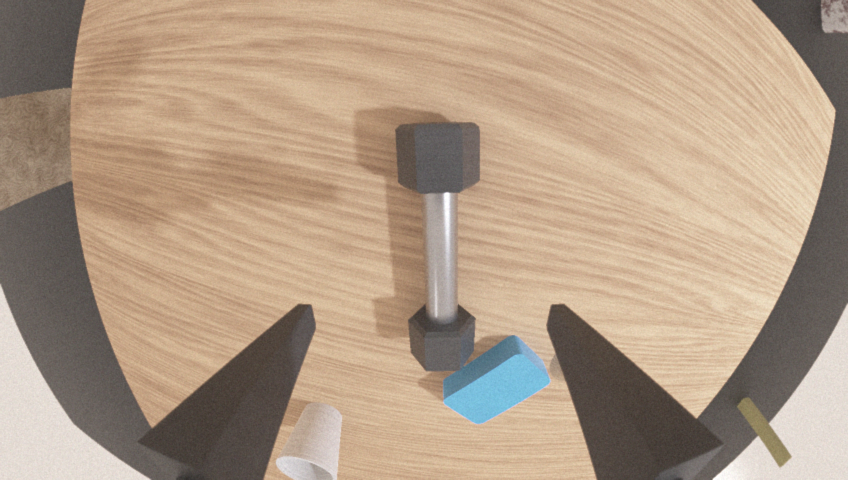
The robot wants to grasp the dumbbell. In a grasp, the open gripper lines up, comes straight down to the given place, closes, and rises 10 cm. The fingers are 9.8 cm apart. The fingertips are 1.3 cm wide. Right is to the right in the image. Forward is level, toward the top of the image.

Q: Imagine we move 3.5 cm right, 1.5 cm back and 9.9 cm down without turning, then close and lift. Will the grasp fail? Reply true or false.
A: false

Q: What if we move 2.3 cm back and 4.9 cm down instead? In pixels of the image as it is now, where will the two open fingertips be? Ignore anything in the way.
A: [345, 299] and [515, 298]

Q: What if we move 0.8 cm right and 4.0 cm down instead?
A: [351, 272] and [538, 271]

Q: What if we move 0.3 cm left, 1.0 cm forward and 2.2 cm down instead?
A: [318, 270] and [530, 270]

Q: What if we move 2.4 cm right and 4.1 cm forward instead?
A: [360, 221] and [619, 222]

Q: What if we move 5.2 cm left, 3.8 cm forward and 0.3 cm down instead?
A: [198, 227] and [425, 224]

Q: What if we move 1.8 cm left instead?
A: [276, 311] and [508, 316]

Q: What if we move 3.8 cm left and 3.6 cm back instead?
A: [258, 366] and [453, 379]

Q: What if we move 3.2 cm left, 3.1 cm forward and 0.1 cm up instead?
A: [232, 246] and [480, 247]
